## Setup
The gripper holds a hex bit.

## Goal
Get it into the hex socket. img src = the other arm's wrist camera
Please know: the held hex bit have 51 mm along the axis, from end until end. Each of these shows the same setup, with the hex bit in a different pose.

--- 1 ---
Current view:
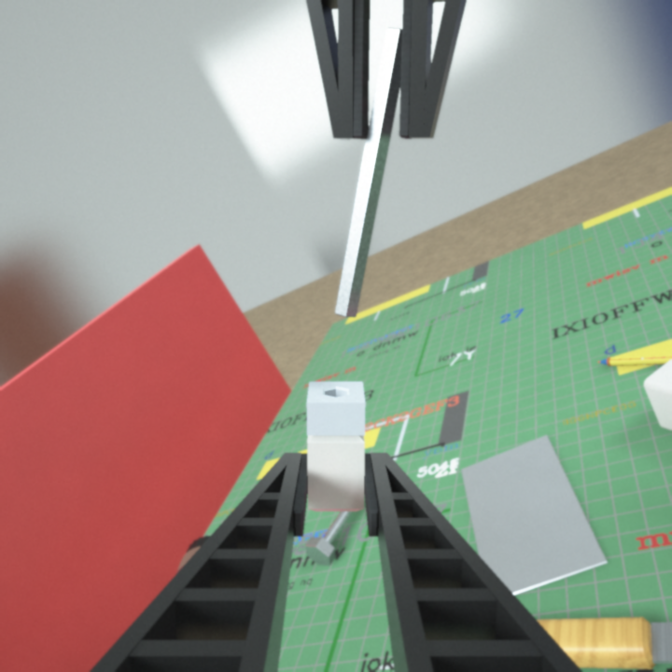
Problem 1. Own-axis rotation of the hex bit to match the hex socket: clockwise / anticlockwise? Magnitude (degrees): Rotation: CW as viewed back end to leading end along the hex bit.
0.8° anticlockwise
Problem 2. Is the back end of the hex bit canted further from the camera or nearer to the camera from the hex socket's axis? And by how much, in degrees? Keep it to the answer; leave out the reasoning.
0.2° nearer
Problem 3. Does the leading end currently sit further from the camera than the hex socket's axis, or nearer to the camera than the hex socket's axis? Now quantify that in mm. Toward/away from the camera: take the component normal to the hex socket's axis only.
1 mm further
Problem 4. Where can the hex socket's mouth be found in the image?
(335, 391)
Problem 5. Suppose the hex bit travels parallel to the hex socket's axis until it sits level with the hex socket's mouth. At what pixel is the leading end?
(345, 389)
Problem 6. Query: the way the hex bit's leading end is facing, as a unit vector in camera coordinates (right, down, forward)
[-0.17, 0.95, 0.27]

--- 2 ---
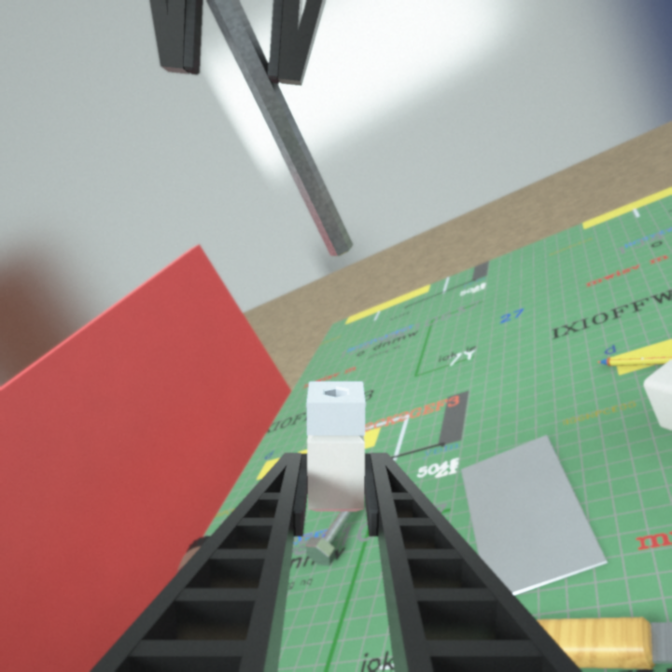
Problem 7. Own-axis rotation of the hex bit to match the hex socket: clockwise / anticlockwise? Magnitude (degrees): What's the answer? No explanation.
23.6° anticlockwise
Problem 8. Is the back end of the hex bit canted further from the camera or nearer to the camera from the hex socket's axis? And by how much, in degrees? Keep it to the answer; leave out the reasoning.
11.4° nearer
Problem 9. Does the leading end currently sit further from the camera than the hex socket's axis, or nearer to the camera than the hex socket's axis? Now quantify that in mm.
0 mm
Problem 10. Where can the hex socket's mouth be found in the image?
(335, 391)
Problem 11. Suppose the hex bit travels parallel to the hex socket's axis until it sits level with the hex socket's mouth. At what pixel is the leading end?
(342, 391)
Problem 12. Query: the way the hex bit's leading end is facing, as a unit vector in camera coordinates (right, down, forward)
[0.42, 0.81, 0.41]

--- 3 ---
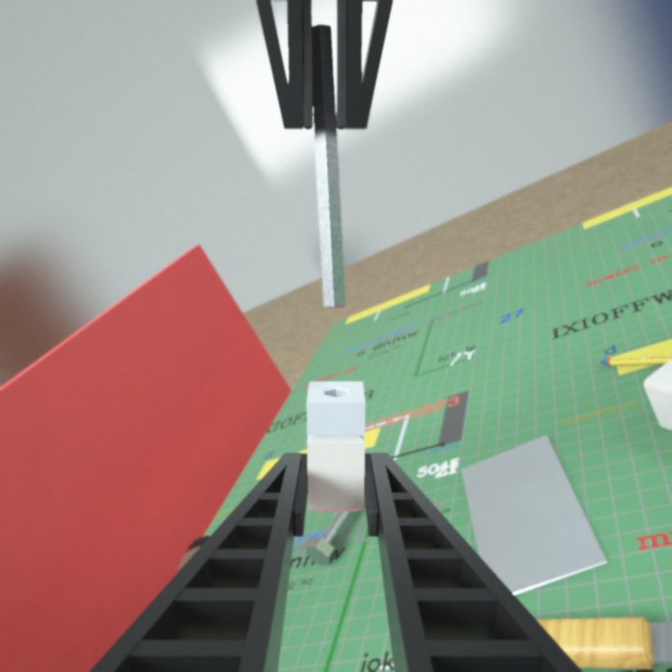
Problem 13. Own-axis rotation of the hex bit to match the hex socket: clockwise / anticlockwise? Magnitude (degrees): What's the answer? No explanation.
3.0° anticlockwise
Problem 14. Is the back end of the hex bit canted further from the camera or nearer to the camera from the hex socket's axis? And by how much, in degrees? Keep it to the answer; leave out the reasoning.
6.7° further
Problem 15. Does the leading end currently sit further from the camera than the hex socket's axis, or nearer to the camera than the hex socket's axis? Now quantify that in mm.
2 mm further
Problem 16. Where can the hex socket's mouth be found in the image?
(335, 391)
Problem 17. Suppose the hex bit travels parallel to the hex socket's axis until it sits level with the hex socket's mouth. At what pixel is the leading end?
(335, 388)
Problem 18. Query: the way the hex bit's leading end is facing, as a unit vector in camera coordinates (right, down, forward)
[0.05, 0.99, 0.15]
